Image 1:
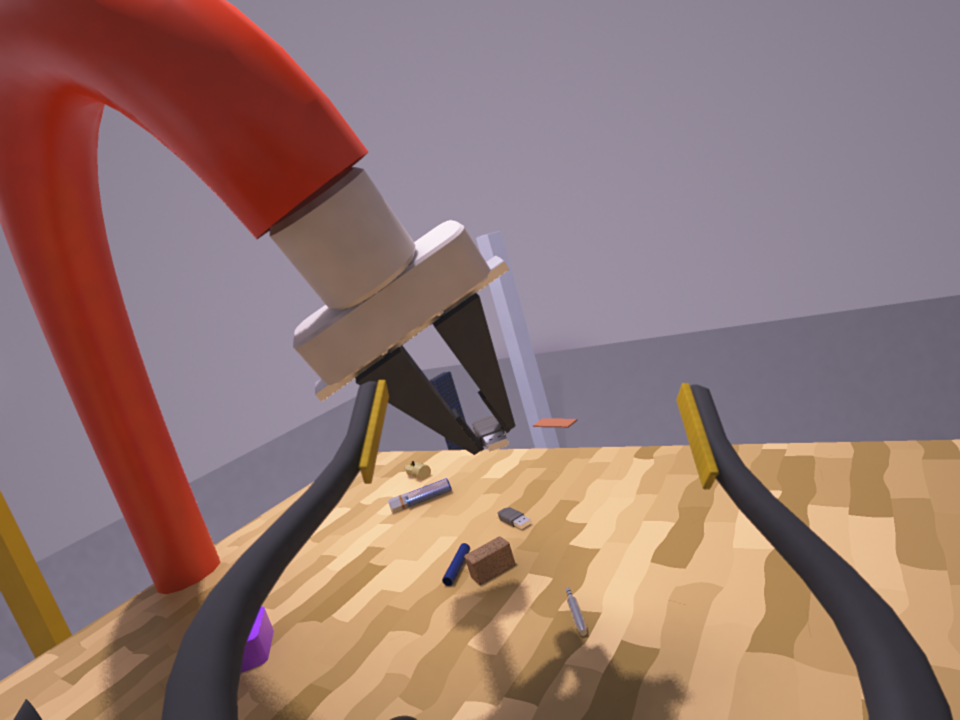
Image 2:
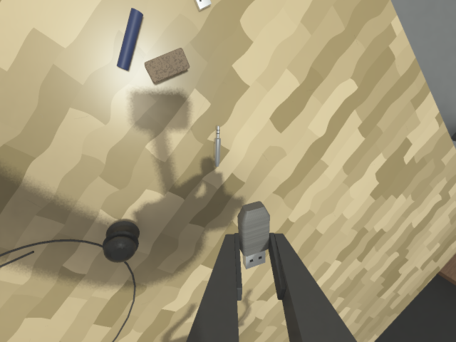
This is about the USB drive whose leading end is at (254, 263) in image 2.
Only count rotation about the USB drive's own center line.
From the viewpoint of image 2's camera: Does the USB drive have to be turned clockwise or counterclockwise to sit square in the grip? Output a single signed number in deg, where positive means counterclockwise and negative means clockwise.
-19
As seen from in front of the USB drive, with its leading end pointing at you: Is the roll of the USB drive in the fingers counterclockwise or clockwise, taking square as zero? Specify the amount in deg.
Clockwise, 19 degrees
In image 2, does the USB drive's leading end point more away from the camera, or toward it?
Away
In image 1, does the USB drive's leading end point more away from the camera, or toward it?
Toward
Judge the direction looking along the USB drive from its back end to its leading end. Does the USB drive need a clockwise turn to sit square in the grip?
Yes
